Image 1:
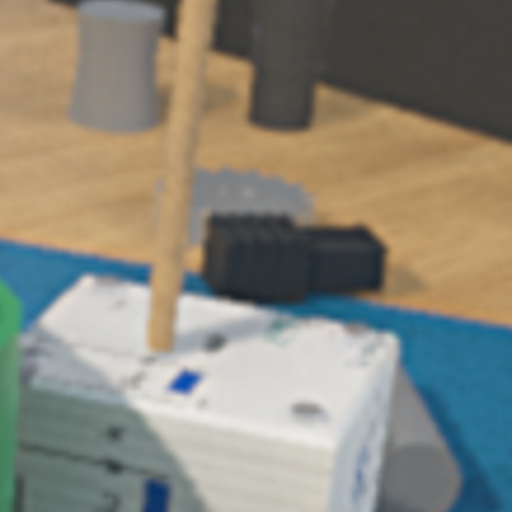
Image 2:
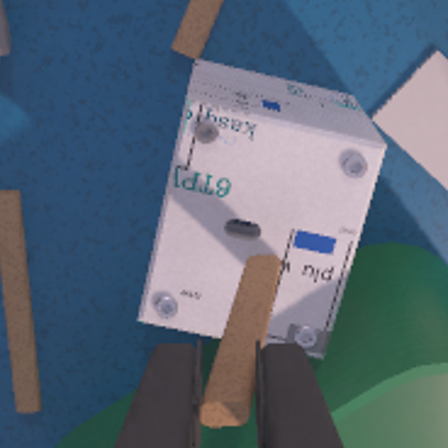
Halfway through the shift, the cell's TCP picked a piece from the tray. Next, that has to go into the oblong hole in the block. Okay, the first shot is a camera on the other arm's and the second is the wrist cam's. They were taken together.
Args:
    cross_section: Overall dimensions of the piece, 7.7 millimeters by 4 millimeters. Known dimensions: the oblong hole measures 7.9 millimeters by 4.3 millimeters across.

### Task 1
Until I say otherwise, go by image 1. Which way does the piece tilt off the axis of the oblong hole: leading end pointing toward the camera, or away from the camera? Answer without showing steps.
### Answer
Toward
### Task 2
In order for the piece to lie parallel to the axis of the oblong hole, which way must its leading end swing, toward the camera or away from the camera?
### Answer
Away
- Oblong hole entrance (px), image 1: [211, 343]
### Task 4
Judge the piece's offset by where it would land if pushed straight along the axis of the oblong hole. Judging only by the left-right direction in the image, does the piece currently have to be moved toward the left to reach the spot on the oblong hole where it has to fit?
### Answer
No
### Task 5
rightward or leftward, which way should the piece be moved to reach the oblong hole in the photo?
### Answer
rightward
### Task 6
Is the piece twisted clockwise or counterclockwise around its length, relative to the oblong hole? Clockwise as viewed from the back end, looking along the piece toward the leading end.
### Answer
Counterclockwise
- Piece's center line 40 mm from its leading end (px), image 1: [191, 61]
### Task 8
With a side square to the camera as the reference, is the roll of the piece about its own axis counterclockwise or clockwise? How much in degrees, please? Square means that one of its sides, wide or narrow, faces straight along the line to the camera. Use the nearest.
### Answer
Hard to tell from this view: somewhere between 2.0° clockwise and 39.0° counterclockwise. I'd look again from closer, or from another side.
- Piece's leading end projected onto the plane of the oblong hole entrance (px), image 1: [158, 349]
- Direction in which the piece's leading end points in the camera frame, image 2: [0.12, -0.32, 0.94]
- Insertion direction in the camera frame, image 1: [-0.08, 0.88, 0.48]
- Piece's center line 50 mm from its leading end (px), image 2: [236, 366]
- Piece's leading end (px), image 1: [159, 345]
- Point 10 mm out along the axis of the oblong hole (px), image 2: [243, 246]
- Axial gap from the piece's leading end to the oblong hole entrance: 1 mm
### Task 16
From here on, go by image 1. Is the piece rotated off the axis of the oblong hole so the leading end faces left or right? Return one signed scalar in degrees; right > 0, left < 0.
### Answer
-1.2
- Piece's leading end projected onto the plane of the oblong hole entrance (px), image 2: [263, 262]
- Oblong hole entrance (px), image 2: [242, 230]
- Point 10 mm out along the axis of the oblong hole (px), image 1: [217, 278]
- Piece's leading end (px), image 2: [263, 263]
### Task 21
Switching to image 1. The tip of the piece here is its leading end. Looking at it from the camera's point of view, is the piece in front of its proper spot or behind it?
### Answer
front
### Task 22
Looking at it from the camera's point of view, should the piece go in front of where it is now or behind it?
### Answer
behind
